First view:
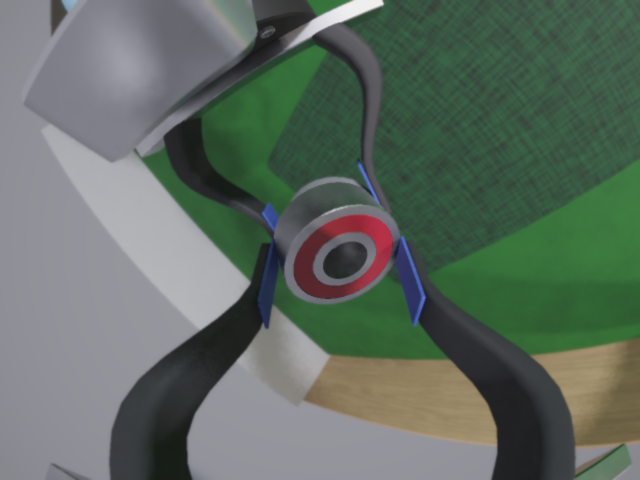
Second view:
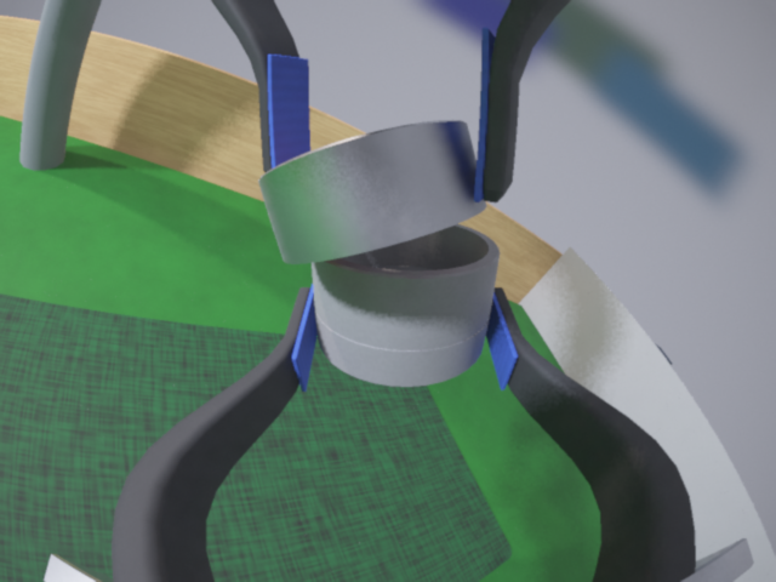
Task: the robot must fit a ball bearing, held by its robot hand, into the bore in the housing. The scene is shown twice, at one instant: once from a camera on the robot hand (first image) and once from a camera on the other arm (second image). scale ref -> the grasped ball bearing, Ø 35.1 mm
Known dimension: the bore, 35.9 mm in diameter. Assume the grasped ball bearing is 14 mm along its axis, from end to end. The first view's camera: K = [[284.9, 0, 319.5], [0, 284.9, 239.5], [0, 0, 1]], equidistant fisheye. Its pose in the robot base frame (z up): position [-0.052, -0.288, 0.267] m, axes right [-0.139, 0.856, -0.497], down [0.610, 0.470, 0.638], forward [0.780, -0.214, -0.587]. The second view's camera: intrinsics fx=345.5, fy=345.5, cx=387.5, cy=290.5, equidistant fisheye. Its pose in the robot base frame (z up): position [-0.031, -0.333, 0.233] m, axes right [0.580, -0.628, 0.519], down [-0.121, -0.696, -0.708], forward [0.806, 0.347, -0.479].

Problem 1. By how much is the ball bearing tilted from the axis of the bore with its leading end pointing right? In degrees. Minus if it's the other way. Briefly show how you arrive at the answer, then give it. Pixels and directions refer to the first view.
Leading end at (329, 233)
10 mm back along its center line: (341, 253)
If it were straight, that would be at (330, 254)
The difference has a component of 11.0 px right
At about 3.51 px/mm, that's 11.0 / 3.51 = 3.1 mm
Its tail end leans asin(3.1 / 10) = 18° that way, so its leading end points left
Answer: -18
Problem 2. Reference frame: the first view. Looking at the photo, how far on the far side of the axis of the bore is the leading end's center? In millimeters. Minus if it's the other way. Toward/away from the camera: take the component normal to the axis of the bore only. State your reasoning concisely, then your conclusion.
The first view: leading end at (329, 233), bore at (336, 256)
The second view: leading end at (383, 227), bore at (405, 238)
Let g be the gap along the axis, d the offset away from the first view's camera, and s the offset to the right in the first view
s ≈ -2.0 mm
In the first view it looks -7.2 mm out along the axis: 0.66 g + 0.75 d + 0.01 s = -7.2
In the second view it looks 1.7 mm out along the axis: 0.95 g + 0.28 d + 0.11 s = 1.7
Solving: g = 6.5 mm, d = -15.3 mm
Answer: -15.3
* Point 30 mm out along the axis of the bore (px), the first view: (340, 325)
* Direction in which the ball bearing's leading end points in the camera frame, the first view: [-0.31, -0.57, 0.76]
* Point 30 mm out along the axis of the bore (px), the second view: (411, 96)
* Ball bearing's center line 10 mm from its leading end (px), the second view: (367, 170)
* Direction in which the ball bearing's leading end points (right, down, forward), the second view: [0.26, 0.92, 0.31]
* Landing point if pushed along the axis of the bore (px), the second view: (382, 263)
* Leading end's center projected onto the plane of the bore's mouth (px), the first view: (329, 221)
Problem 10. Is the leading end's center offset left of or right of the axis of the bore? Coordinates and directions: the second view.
Left
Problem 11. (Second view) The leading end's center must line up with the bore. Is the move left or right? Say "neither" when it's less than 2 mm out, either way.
Right
